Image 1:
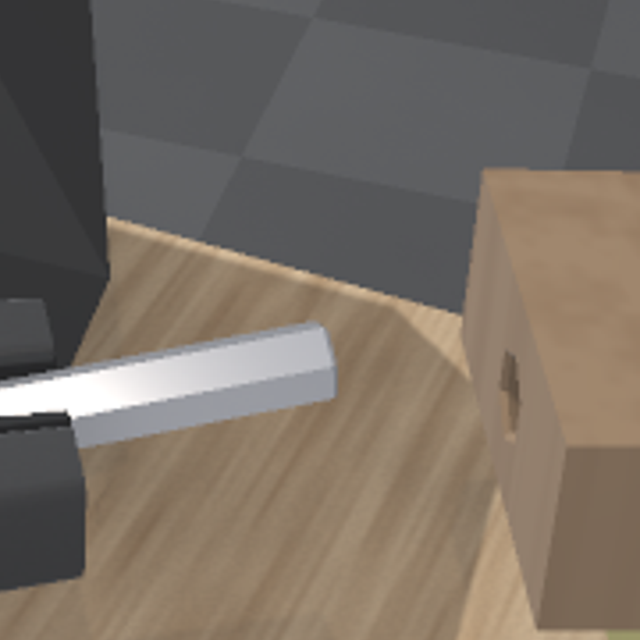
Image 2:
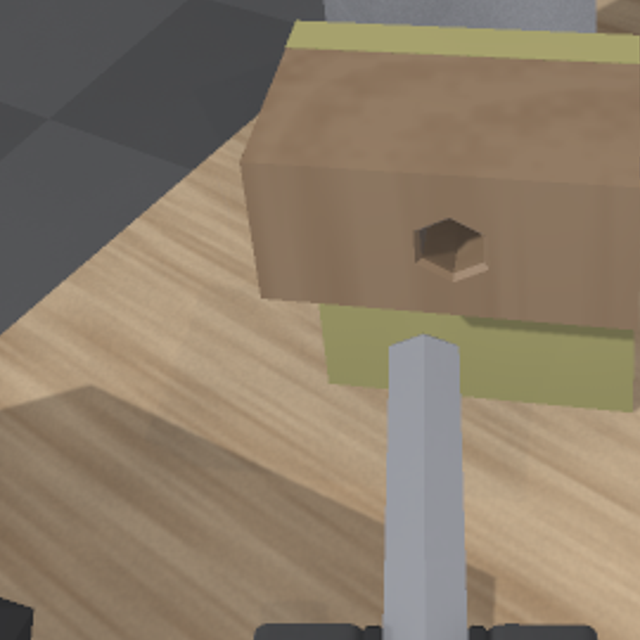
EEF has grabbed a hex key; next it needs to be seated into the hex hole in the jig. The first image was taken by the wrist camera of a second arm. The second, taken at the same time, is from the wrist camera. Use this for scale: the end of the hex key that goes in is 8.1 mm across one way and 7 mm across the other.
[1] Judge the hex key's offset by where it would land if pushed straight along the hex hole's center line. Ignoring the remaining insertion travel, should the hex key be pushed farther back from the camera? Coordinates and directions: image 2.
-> Yes.

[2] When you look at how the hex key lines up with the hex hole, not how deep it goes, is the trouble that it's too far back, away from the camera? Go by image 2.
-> No

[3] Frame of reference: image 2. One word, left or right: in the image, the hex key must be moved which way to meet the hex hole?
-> right

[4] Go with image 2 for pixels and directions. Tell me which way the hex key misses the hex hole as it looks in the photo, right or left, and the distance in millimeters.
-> Left, 1.0 millimeters

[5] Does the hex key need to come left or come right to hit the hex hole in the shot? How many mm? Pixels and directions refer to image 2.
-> Right, 1.0 mm

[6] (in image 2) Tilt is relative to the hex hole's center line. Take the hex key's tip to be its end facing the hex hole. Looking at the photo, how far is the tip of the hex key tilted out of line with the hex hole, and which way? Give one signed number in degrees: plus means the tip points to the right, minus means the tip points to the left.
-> -9°

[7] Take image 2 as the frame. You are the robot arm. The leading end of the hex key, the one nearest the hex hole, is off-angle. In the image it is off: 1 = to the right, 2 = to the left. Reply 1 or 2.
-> 2

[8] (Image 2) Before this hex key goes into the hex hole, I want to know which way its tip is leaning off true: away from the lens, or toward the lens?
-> Toward the lens

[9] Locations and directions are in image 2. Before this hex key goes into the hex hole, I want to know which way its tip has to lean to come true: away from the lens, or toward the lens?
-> Away from the lens

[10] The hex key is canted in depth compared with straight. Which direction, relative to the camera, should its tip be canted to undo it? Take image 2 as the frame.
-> Away from the camera
